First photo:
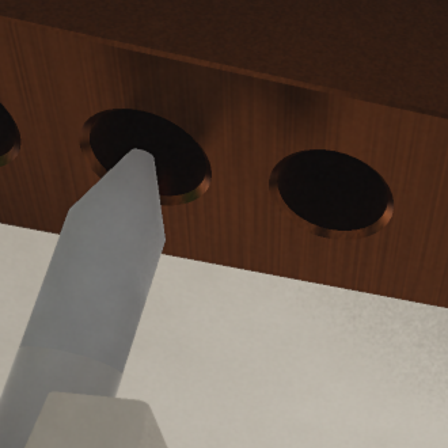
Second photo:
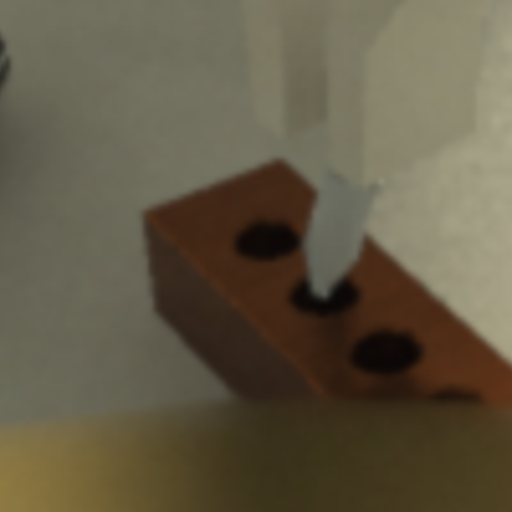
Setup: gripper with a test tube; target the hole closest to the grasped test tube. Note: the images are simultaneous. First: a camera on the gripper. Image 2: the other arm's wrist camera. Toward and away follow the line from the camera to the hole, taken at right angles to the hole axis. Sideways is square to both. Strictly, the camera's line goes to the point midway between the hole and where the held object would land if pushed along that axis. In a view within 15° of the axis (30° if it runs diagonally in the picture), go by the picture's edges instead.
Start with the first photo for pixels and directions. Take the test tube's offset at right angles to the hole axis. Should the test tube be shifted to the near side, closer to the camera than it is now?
No
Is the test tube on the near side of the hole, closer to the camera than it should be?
Yes
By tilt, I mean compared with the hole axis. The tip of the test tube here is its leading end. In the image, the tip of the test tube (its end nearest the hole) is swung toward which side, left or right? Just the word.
left
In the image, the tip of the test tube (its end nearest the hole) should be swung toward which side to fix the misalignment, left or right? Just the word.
right
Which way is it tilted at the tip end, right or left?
left
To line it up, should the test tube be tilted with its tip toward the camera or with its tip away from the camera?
Tilt it 19° with its tip away from the camera.
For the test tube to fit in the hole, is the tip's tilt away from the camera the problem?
No
